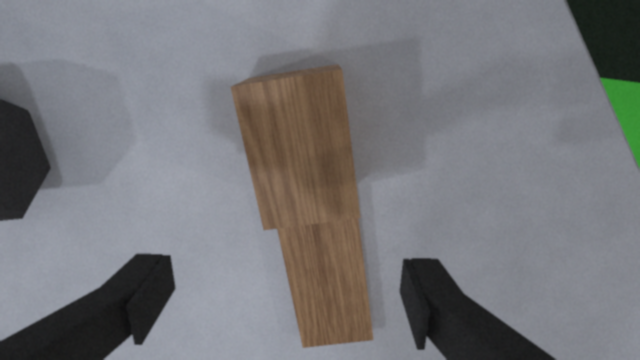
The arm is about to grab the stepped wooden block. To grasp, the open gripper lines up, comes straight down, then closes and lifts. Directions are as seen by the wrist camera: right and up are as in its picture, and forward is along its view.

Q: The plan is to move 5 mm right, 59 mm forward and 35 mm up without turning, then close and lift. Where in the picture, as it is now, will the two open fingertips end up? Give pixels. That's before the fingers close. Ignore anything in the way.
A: (235, 166) and (384, 169)

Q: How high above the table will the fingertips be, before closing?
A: 20 mm

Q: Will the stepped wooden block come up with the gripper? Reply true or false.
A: true

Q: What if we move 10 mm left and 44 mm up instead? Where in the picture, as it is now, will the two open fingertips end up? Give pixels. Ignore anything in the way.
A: (141, 132) and (368, 135)

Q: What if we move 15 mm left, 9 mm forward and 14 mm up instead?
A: (139, 223) and (349, 226)

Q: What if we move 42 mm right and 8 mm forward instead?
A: (308, 265) and (521, 269)

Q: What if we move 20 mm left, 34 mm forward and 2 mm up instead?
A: (158, 246) and (333, 249)

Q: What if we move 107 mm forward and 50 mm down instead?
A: (244, 310) and (361, 311)

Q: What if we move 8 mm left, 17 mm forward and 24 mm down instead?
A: (170, 327) and (368, 331)

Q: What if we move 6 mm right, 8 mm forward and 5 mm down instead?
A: (202, 281) and (414, 285)
